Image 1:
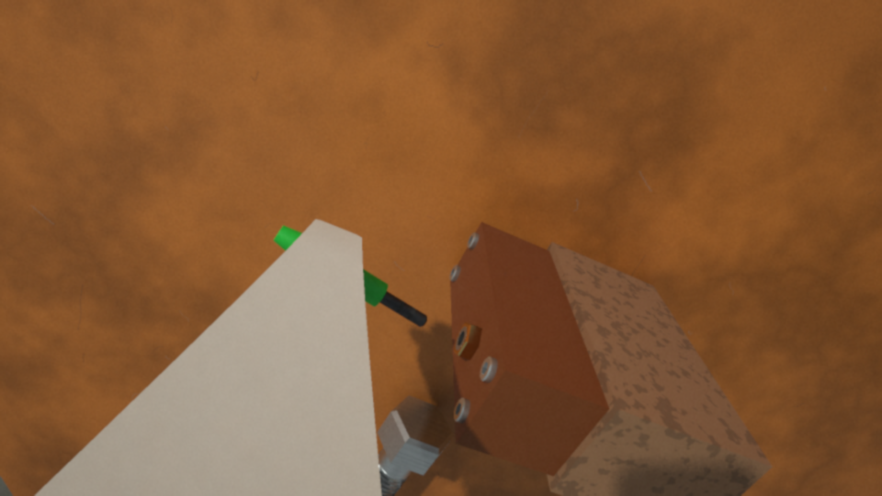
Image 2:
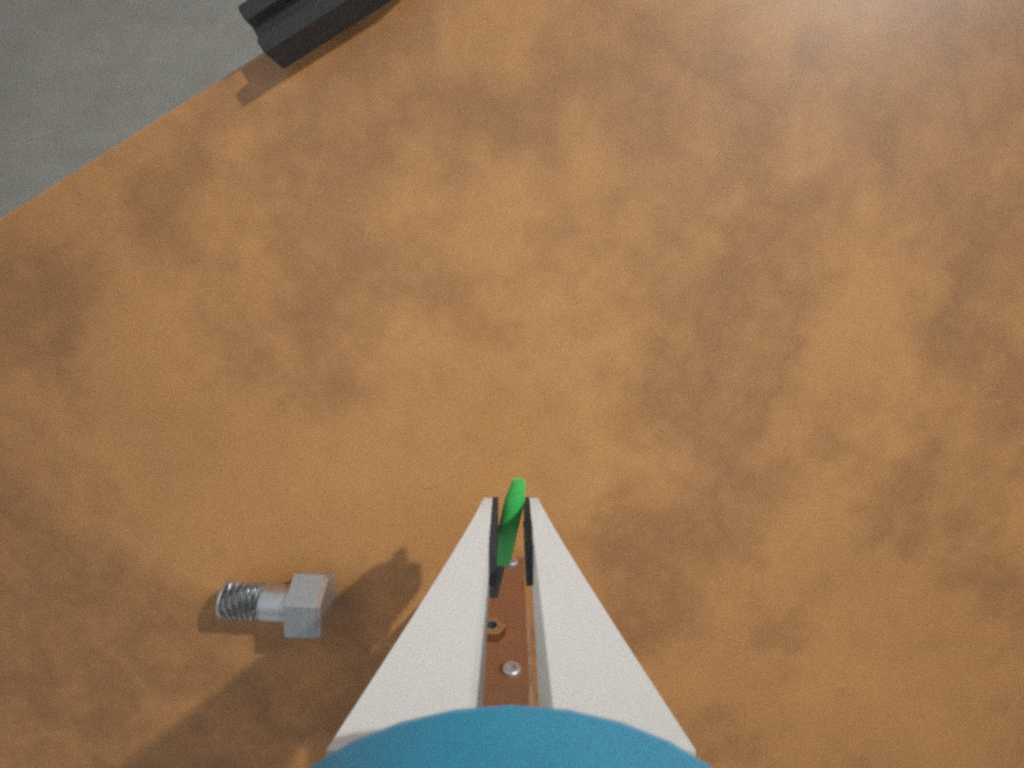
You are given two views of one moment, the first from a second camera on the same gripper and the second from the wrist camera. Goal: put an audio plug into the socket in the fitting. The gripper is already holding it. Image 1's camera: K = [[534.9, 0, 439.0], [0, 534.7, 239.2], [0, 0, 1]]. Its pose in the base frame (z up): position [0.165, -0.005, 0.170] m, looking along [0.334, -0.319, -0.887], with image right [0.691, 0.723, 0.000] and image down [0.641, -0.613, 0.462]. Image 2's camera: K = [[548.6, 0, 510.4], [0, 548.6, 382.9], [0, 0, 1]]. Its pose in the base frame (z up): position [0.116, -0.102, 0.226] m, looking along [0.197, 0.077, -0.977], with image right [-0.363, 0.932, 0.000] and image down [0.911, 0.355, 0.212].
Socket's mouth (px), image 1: (461, 338)
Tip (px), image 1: (424, 322)
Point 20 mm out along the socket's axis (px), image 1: (392, 312)
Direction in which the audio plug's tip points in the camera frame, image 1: [0.80, 0.53, 0.27]
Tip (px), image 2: (493, 596)
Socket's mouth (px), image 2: (491, 624)
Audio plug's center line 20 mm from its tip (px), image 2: (504, 545)
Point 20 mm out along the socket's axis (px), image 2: (491, 573)
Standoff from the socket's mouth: 11.1 mm
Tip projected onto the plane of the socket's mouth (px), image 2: (493, 624)
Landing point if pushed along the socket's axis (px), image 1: (462, 336)

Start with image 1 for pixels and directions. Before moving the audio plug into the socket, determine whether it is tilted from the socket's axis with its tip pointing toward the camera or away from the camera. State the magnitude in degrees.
Away, 6.4°

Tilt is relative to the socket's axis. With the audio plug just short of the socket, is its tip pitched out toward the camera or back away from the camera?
Back away from the camera

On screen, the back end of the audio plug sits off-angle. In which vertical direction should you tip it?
Down
